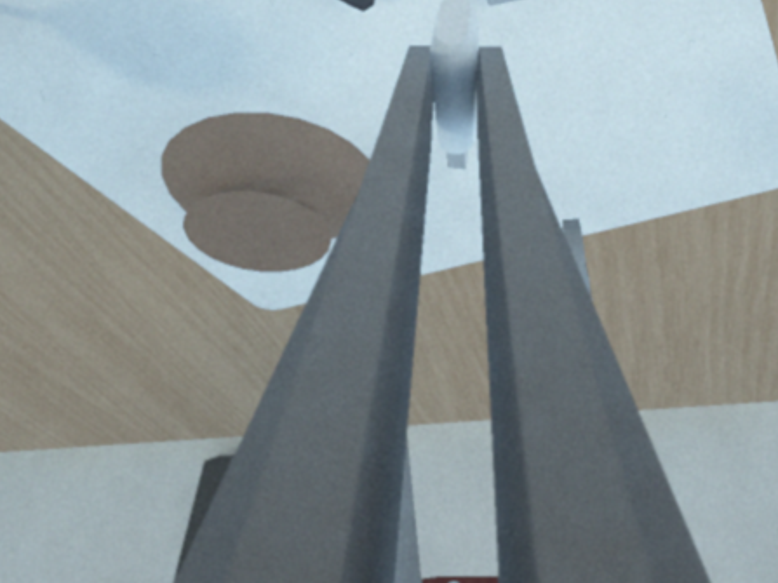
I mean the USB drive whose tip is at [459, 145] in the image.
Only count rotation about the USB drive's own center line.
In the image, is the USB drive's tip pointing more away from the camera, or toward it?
away
